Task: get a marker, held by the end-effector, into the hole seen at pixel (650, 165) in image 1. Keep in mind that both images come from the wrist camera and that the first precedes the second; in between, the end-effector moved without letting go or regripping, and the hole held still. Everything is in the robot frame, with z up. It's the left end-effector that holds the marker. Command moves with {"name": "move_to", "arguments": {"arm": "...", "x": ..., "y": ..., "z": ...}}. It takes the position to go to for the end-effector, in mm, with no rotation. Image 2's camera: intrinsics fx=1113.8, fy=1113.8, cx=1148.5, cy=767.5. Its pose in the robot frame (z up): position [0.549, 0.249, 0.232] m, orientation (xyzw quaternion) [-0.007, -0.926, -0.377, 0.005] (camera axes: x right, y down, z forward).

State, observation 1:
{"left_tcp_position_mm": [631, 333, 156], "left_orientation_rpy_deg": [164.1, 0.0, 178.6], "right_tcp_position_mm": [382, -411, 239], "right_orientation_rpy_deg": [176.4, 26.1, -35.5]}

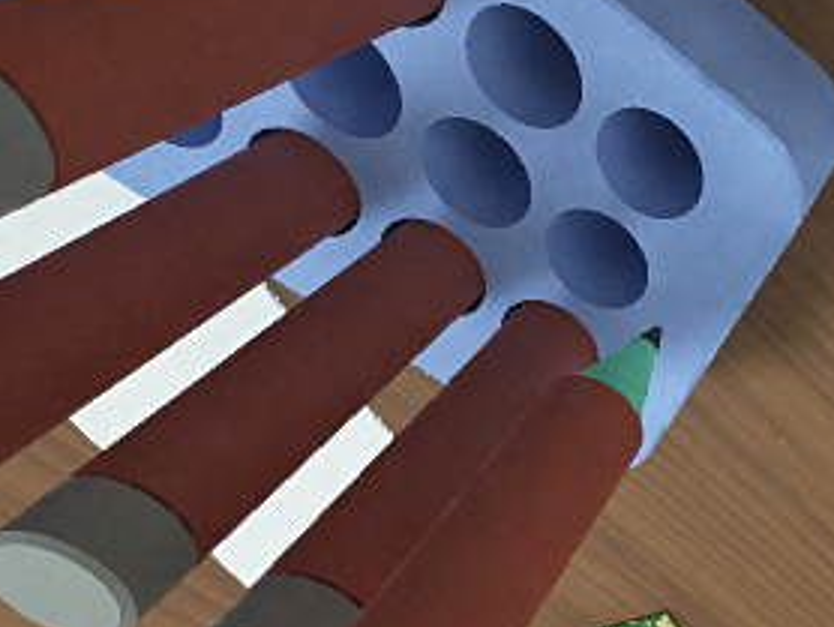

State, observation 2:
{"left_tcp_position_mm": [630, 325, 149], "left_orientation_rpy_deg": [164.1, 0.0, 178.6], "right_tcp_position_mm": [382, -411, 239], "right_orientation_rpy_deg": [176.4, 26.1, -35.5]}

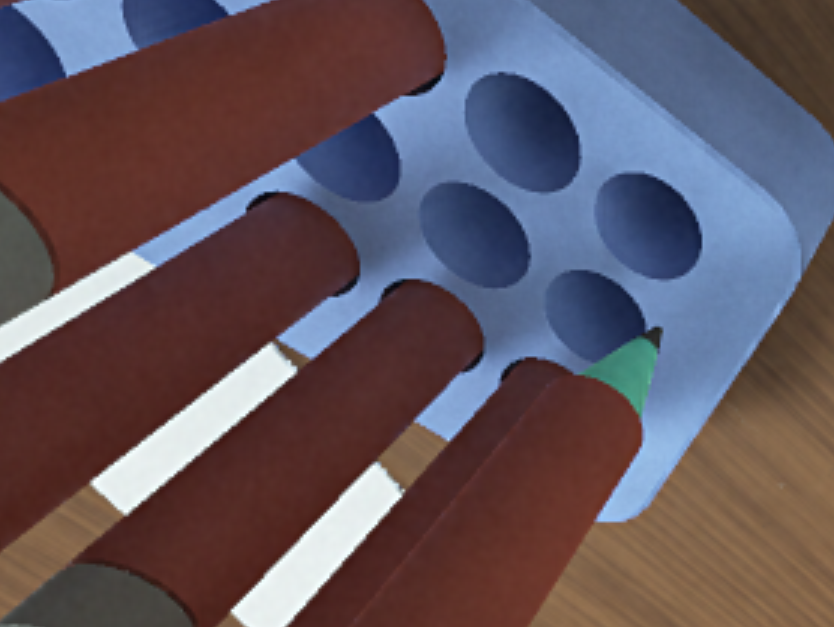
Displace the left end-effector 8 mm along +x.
{"name": "move_to", "arguments": {"arm": "left", "x": 638, "y": 325, "z": 149}}
